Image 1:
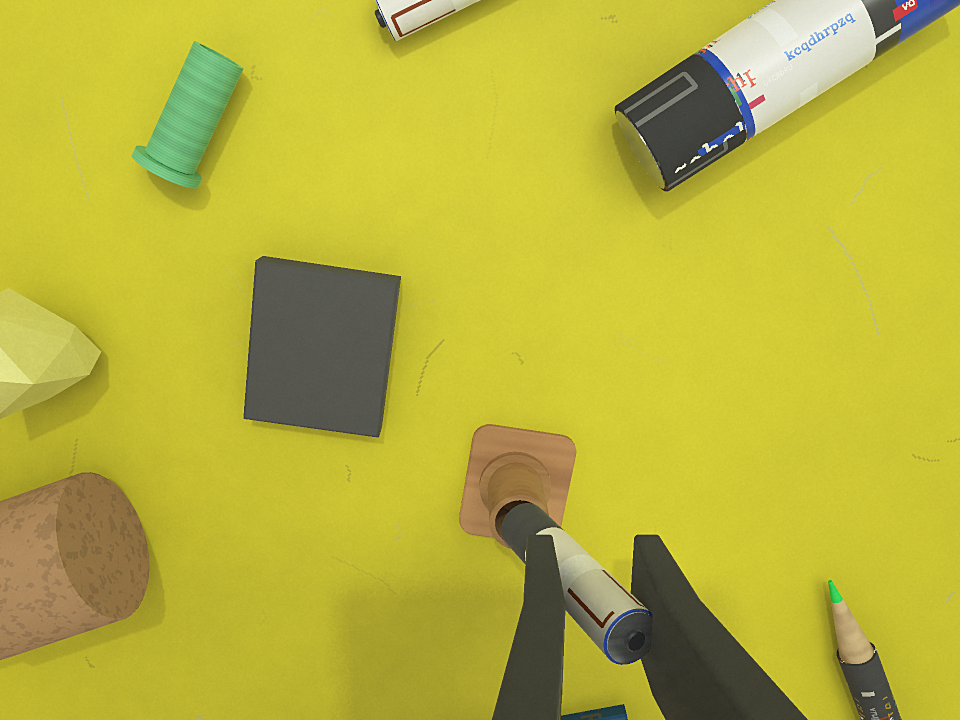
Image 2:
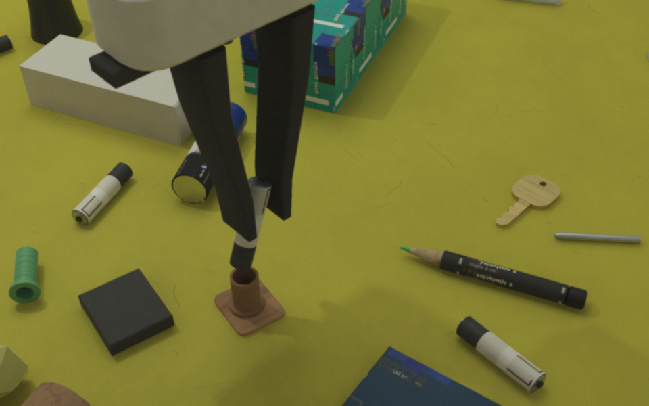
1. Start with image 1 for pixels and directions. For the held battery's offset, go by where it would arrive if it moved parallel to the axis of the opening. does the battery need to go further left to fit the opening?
yes
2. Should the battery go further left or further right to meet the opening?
left
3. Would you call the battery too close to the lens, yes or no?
Yes
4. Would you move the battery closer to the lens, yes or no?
No
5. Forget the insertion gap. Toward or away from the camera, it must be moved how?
Away from the camera
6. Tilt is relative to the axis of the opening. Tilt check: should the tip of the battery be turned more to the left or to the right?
right
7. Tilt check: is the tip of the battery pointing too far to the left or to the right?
left
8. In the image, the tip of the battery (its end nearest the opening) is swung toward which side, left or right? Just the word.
left
